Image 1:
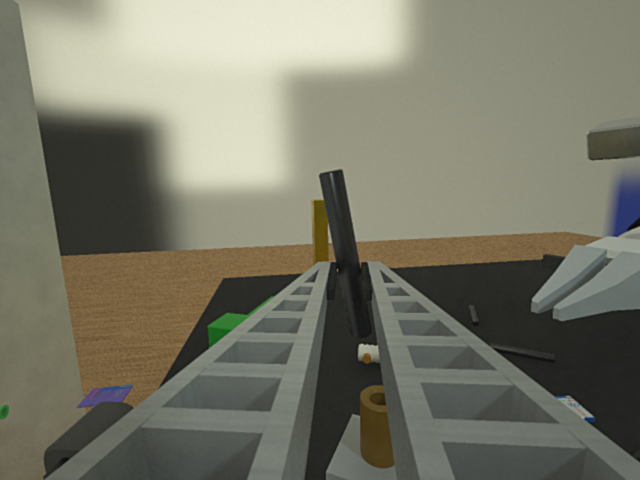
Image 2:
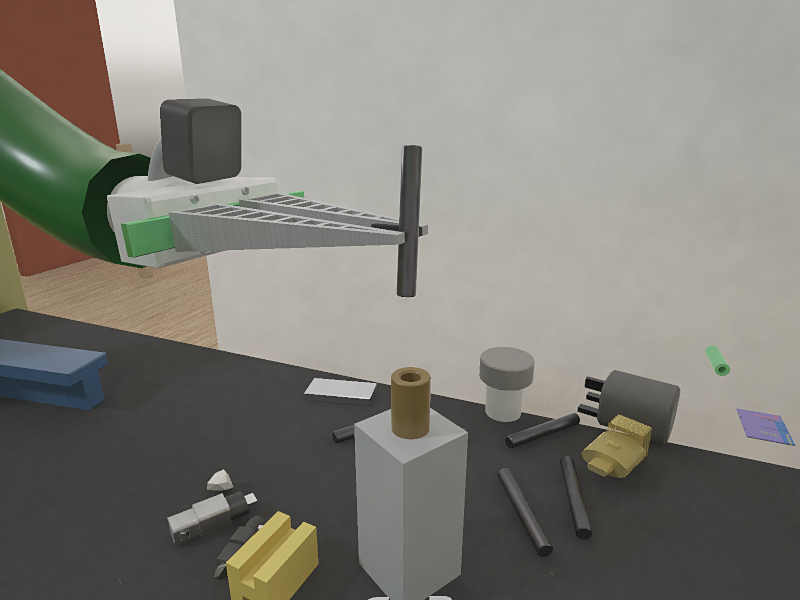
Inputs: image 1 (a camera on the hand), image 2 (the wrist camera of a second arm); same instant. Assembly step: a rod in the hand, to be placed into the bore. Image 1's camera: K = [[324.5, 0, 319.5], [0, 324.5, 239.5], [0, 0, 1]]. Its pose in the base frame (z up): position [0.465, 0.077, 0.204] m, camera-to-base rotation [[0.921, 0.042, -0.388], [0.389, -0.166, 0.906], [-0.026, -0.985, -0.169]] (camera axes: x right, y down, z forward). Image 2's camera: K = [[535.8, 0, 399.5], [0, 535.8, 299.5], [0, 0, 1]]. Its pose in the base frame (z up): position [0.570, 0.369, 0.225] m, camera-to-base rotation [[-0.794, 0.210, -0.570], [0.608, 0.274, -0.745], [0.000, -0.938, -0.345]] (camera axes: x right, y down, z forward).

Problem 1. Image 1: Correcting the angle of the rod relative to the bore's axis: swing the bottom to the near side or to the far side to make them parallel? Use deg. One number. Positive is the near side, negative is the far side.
5
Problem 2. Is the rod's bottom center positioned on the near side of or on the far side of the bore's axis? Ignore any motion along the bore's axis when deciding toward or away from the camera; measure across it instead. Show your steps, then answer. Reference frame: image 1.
Image 1: bottom at [361, 333], bore at [380, 397]
Image 2: bottom at [406, 295], bore at [410, 375]
Let g be the gap along the axis, d the offset away from image 1's camera, and s the offset to the right in image 1
s ≈ -7.8 mm
In image 1 it looks 22.1 mm out along the axis: 0.82 g + 0.58 d + 0.02 s = 22.1
In image 2 it looks 35.0 mm out along the axis: 0.88 g - 0.29 d - 0.38 s = 35.0
Solving: g = 33.5 mm, d = -8.9 mm
Answer: Near side
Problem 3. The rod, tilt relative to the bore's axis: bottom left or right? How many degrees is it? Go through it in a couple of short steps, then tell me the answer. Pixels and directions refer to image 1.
Bottom at [361, 333]
50 mm back along its center line: [337, 209]
If it were straight, that would be at [360, 206]
The difference has a component of 22.1 px left
At about 2.74 px/mm, that's 22.1 / 2.74 = 8.1 mm
Its upper end leans asin(8.1 / 50) = 9° that way, so its bottom points right
Answer: 9 deg right
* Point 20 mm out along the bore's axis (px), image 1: [380, 354]
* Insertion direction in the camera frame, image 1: [0.03, 0.99, 0.17]
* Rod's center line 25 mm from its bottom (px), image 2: [408, 239]
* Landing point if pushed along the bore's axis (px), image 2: [405, 363]
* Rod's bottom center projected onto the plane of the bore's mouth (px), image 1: [361, 409]
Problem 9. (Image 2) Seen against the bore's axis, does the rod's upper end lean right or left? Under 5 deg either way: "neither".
neither
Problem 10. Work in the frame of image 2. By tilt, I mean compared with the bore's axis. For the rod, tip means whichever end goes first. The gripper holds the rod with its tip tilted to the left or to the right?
The tip is tilted to the left.
